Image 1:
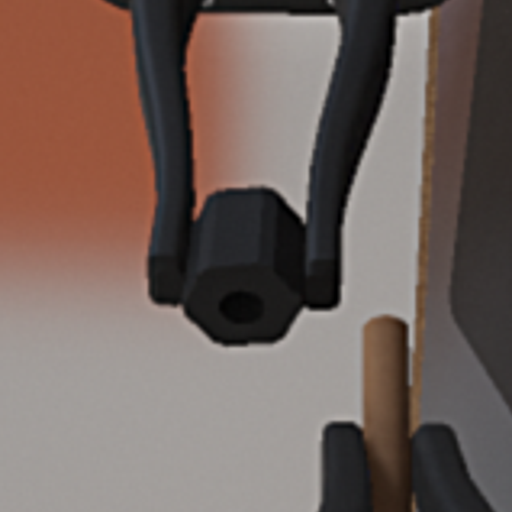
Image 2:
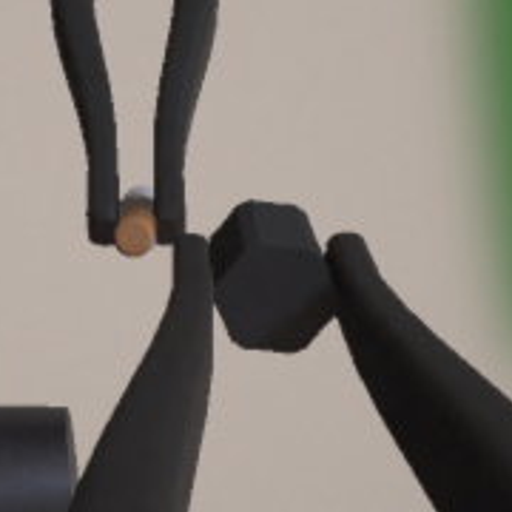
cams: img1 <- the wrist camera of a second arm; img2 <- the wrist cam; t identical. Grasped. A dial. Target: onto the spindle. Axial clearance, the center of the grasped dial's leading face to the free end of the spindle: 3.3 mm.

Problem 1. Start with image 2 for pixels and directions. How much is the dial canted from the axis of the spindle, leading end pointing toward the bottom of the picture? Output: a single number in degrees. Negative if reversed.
-19
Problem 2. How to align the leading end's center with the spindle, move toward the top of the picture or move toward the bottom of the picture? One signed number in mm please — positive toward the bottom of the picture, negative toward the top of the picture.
-2
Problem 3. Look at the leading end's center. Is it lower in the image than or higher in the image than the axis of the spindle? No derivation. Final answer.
lower
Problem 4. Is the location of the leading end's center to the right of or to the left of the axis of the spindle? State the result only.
right
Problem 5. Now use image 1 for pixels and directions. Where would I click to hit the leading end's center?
(242, 307)
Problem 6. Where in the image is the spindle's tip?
(385, 323)
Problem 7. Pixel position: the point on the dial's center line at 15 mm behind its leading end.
(246, 248)
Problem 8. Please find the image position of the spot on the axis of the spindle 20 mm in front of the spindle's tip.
(384, 217)
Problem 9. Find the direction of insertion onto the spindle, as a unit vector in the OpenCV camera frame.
[-0.05, 0.91, -0.41]
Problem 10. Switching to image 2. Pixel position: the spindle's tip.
(133, 237)
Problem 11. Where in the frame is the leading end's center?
(264, 250)
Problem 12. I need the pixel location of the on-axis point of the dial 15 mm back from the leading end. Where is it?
(272, 286)
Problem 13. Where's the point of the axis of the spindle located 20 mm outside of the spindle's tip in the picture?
(130, 247)
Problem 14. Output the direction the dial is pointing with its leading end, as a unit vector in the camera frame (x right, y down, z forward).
[0.04, -0.33, 0.94]
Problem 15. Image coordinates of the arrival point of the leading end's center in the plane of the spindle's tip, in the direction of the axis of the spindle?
(262, 248)
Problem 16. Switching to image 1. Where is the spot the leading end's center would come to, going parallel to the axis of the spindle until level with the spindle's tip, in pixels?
(241, 325)
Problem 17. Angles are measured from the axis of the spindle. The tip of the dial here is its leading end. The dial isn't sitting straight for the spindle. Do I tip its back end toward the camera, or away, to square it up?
Toward
